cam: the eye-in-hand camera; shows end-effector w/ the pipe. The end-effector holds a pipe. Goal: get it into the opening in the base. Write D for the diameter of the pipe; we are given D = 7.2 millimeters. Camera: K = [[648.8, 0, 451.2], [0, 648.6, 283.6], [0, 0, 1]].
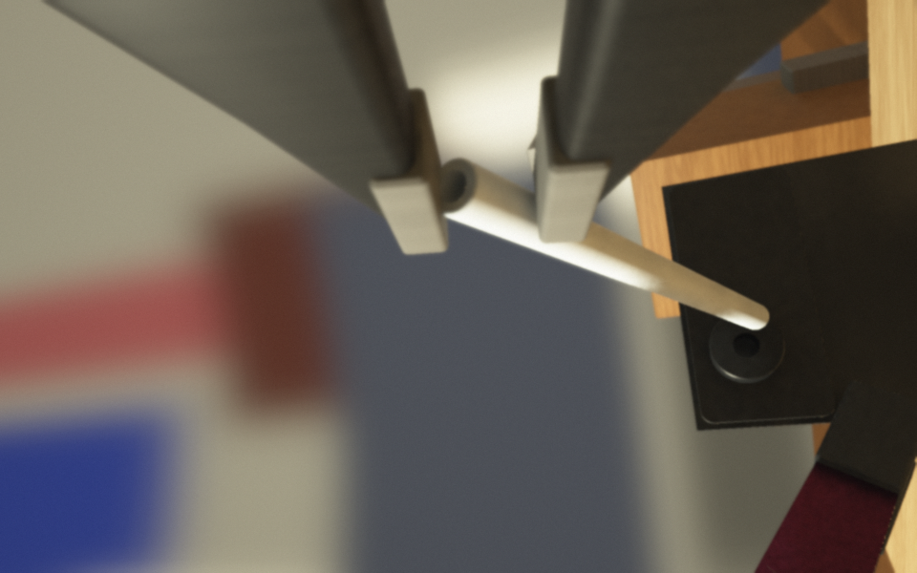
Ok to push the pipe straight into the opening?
Not yet. Swing the pipe's tail end 16.8° right, pivoting on its tip. Shift the pipe 2 mm left and 5 mm down in the image. Then push it straight in.
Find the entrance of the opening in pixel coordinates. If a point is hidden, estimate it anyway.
(746, 345)
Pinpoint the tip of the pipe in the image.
(755, 316)
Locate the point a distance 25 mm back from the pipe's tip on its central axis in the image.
(728, 305)
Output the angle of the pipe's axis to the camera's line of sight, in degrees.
15.1
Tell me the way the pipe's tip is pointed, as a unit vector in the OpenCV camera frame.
[0.62, 0.15, 0.77]
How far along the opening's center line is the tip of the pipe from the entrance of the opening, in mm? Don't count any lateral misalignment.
Unclear from nearly end-on: probably 22 to 45 mm. A look from the side would settle it.
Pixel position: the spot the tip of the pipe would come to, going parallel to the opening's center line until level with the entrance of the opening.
(750, 330)
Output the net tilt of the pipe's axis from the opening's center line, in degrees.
16.9
